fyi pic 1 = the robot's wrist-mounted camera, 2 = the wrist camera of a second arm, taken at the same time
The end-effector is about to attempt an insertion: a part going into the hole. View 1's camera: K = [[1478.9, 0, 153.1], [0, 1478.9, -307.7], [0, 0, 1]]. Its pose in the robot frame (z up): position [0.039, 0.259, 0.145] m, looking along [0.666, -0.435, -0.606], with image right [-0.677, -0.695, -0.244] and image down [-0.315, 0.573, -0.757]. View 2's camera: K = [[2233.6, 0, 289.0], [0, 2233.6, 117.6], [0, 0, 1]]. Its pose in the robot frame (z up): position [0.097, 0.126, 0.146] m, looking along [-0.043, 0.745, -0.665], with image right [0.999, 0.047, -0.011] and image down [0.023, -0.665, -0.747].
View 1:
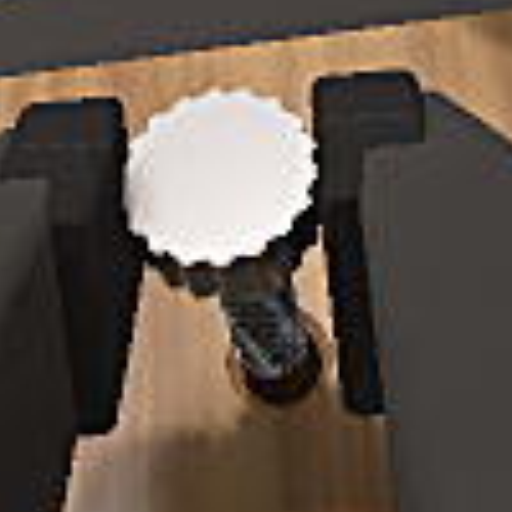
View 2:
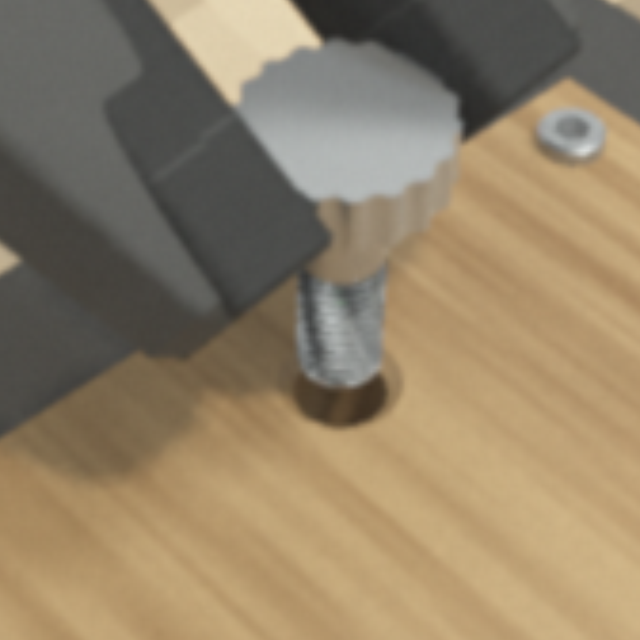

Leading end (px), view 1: [273, 342]
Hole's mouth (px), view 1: [279, 358]
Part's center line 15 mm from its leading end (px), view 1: [237, 235]
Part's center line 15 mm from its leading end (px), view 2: [343, 205]
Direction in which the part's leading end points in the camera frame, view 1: [0.22, 0.78, 0.58]
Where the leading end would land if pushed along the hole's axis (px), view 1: [279, 358]
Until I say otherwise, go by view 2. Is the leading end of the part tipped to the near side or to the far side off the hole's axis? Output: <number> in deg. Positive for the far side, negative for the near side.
2
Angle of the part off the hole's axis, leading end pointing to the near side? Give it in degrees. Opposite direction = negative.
-2
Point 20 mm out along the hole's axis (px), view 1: [226, 225]
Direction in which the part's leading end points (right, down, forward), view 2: [0.00, 0.72, 0.70]
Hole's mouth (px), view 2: [340, 381]
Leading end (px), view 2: [340, 355]
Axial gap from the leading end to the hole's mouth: 2.6 mm
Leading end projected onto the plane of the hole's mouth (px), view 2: [339, 381]
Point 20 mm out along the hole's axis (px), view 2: [341, 171]
